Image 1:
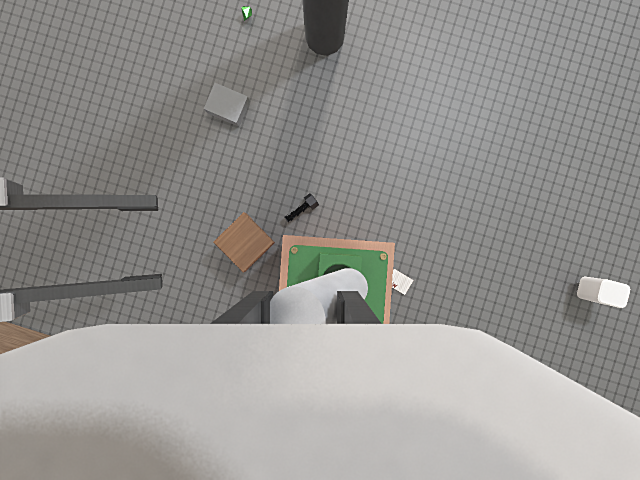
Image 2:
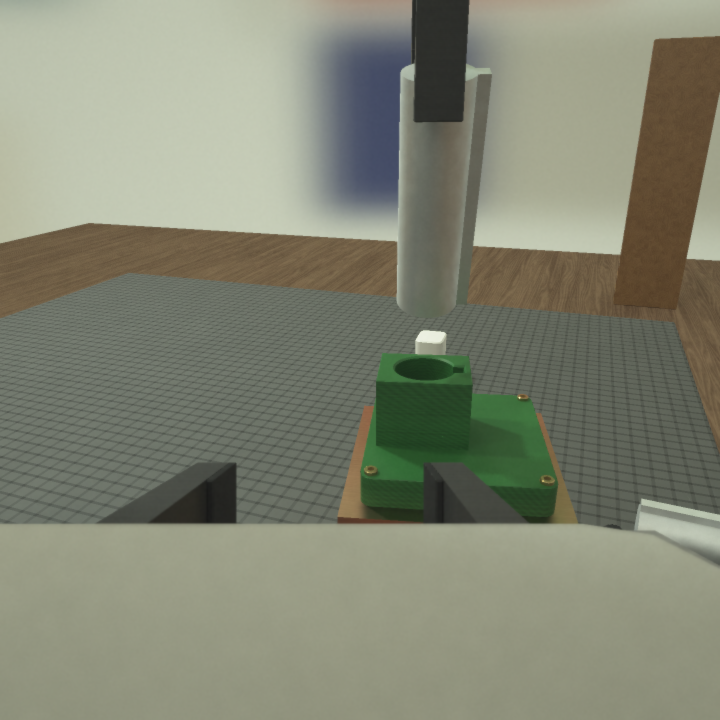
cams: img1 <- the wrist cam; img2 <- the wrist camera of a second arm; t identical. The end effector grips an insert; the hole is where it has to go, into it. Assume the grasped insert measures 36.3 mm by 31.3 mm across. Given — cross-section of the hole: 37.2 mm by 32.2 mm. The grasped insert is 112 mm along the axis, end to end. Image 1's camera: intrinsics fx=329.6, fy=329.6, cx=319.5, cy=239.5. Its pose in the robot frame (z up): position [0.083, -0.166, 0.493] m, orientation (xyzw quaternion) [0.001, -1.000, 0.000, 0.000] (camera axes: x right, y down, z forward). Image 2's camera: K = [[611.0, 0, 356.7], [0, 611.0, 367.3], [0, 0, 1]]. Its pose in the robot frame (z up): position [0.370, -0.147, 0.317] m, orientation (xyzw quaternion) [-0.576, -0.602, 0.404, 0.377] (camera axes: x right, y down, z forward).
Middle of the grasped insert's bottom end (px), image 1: (348, 287)
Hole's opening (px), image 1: (339, 281)
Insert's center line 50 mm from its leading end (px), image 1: (331, 297)
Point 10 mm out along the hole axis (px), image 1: (339, 283)
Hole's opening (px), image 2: (424, 367)
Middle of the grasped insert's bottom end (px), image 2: (426, 300)
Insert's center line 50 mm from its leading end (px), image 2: (431, 212)
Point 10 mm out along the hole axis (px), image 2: (425, 350)
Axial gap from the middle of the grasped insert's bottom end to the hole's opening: 36.1 mm
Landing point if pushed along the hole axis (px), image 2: (424, 363)
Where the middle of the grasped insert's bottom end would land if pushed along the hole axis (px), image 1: (345, 281)
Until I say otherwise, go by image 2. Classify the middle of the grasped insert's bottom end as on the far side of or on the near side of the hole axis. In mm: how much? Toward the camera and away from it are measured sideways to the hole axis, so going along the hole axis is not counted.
Far side, 5.8 mm
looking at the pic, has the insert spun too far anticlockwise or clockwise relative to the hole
anticlockwise
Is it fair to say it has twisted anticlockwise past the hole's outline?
Yes
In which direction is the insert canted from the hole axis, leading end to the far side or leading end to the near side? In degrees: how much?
Far side, 18 degrees
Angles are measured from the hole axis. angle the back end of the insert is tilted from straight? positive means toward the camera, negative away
+18°
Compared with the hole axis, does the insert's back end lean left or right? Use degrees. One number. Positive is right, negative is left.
+1
